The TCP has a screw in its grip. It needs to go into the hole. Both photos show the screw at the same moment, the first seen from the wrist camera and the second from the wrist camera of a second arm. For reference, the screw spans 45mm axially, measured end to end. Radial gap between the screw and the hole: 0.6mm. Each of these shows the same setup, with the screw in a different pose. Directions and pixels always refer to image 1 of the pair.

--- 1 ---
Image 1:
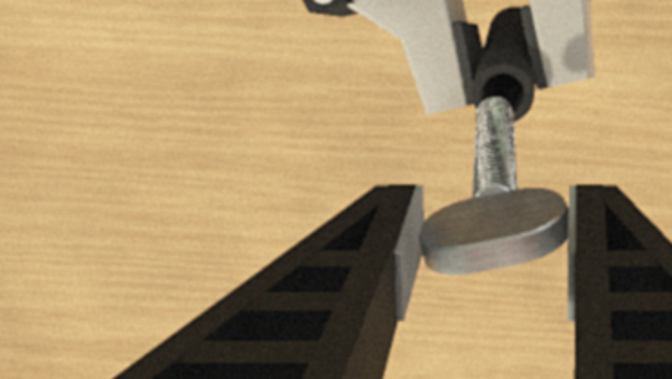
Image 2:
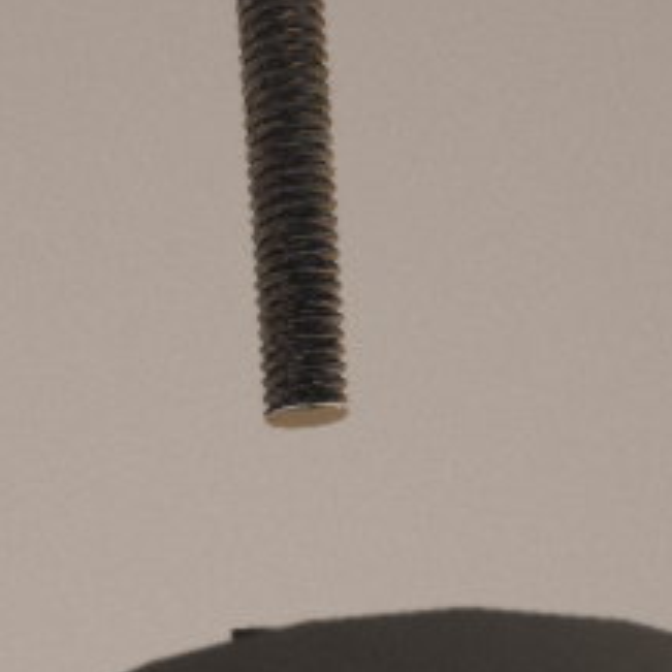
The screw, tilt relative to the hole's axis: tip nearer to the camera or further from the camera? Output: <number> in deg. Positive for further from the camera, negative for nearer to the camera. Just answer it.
0

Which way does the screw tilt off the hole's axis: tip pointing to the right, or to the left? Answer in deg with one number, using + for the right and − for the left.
-4

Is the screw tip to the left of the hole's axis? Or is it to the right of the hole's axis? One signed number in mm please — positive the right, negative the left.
-0.7

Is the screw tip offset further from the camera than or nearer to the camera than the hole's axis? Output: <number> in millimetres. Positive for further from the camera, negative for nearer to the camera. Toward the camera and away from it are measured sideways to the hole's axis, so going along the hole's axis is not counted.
-1.7
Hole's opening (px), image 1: (503, 94)

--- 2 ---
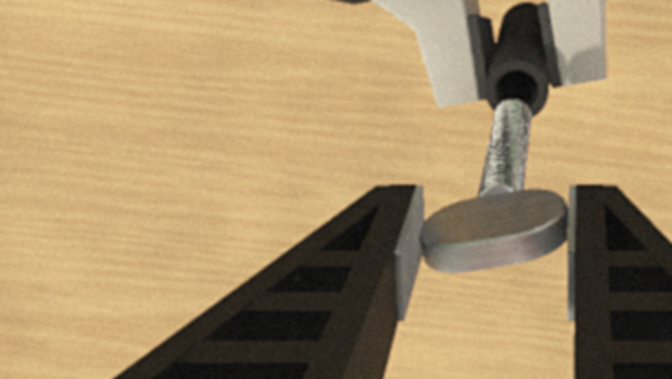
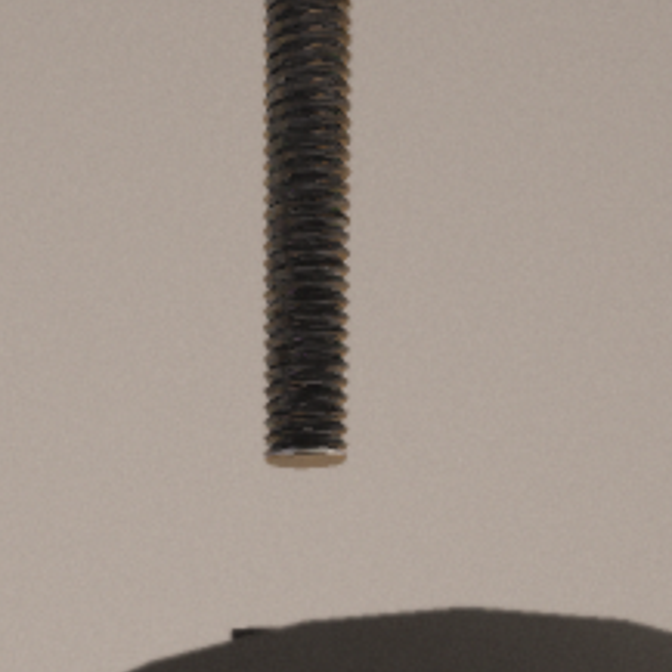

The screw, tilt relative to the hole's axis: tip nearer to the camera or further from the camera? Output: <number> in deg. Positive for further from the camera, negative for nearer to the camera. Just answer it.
0

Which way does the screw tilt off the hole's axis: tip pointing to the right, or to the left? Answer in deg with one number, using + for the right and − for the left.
0

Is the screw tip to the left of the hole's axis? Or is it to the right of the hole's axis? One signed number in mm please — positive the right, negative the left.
0.0

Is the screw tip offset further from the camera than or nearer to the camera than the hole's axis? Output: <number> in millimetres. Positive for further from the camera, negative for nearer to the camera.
0.0
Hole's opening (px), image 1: (517, 91)

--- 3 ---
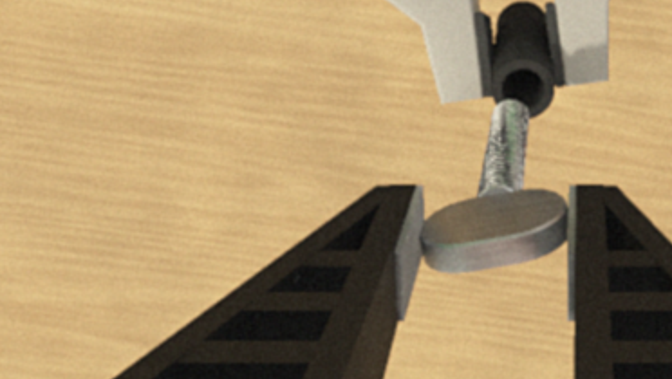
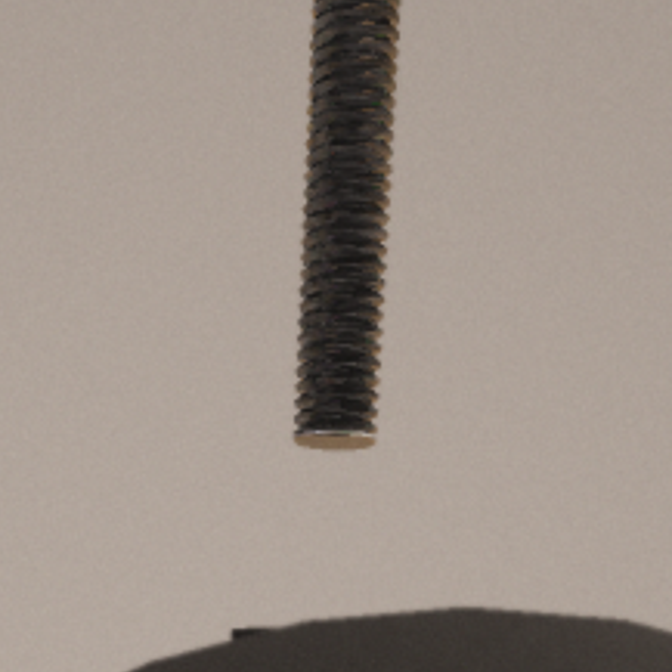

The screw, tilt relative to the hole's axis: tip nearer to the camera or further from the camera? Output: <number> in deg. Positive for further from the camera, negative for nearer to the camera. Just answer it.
0

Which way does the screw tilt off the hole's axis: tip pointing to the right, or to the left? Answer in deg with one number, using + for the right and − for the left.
2

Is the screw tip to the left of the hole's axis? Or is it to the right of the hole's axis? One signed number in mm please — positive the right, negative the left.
-2.0

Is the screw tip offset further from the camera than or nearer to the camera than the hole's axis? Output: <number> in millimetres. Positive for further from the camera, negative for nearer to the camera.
-0.2
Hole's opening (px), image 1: (523, 89)

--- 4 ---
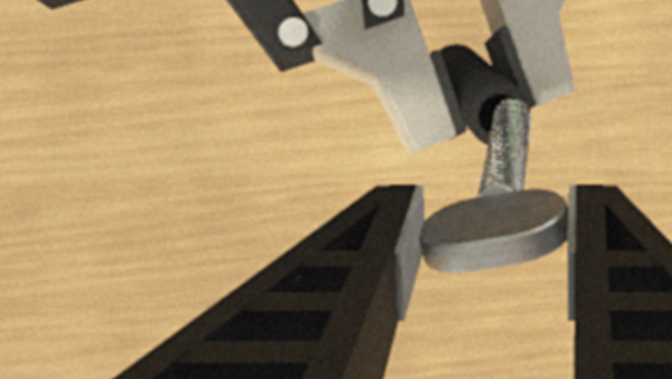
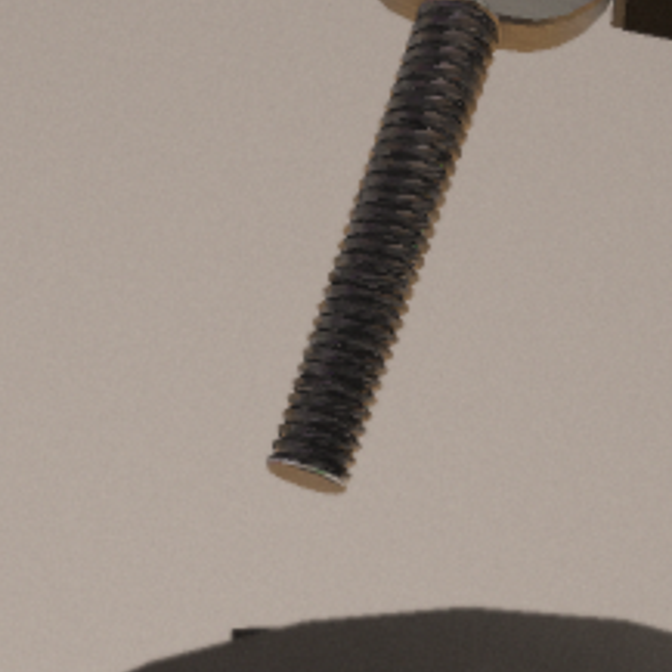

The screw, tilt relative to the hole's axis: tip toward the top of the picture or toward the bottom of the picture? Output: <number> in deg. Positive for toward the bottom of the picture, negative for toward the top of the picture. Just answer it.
-7

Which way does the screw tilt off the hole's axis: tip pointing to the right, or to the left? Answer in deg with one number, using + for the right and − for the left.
18

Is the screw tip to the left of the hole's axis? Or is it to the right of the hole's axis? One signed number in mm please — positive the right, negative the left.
-0.4

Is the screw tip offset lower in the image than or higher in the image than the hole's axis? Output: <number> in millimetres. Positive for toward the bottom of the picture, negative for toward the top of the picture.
-2.3
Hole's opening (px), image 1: (500, 115)
